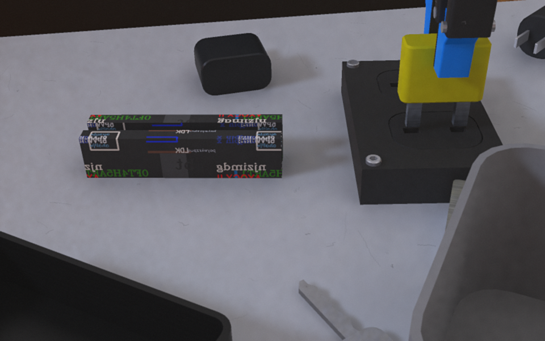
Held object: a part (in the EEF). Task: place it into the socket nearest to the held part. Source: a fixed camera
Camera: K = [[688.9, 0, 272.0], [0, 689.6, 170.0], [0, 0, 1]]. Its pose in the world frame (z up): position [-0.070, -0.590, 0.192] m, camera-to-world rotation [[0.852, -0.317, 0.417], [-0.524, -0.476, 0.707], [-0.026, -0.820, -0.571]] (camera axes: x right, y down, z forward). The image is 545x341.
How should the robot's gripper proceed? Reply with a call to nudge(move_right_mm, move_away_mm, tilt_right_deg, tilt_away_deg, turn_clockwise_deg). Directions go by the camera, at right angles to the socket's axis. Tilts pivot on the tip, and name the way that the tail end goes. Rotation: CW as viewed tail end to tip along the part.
nudge(-0.1, 0.0, 0, 0, 0)
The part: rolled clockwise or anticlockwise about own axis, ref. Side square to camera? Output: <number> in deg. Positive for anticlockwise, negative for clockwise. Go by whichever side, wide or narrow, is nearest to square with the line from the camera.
14
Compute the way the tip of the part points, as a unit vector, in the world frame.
[0.01, 0.00, -1.00]
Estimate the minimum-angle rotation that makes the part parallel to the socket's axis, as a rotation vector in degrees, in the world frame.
[0, 0, 0]
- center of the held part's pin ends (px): (435, 125)
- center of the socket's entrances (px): (434, 129)
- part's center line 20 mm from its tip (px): (440, 87)
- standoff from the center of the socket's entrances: 2.4 mm
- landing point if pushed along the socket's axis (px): (435, 129)
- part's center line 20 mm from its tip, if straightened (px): (440, 87)
